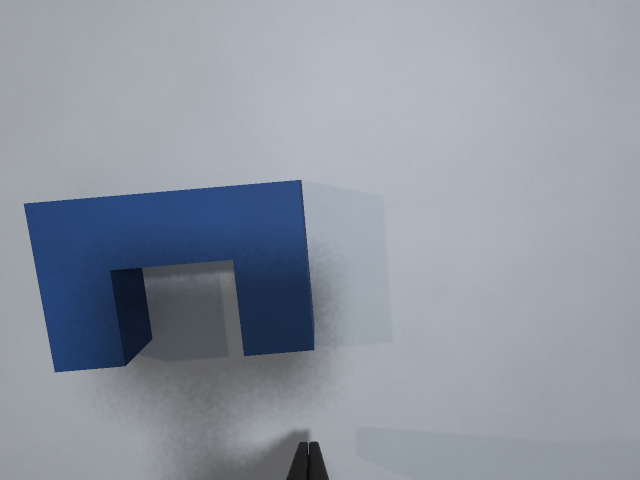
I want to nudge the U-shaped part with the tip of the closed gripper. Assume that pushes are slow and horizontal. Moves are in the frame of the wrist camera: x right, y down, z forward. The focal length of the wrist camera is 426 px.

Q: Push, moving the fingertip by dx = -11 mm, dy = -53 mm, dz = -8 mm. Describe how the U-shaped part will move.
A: It slides, and turns counterclockwise by about 20° (seen from above).

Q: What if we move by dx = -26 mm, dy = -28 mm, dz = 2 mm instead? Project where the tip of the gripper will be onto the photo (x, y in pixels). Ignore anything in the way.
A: (230, 370)

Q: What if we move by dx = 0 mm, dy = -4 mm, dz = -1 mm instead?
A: (308, 446)

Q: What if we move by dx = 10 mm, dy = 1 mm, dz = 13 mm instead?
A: (336, 442)
